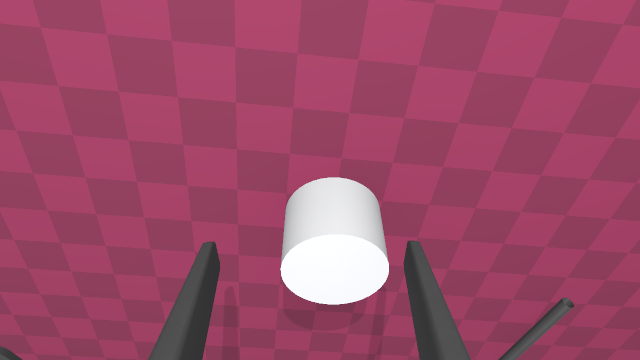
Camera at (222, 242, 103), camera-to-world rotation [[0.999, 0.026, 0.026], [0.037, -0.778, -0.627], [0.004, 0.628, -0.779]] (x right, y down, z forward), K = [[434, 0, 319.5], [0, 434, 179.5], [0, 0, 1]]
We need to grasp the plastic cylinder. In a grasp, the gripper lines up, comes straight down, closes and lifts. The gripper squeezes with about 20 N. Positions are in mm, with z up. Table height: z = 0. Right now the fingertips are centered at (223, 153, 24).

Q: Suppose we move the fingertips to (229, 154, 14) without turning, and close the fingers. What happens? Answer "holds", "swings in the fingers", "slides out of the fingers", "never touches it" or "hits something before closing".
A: holds

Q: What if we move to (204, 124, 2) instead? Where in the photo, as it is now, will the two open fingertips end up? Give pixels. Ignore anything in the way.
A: (184, 260) and (328, 259)
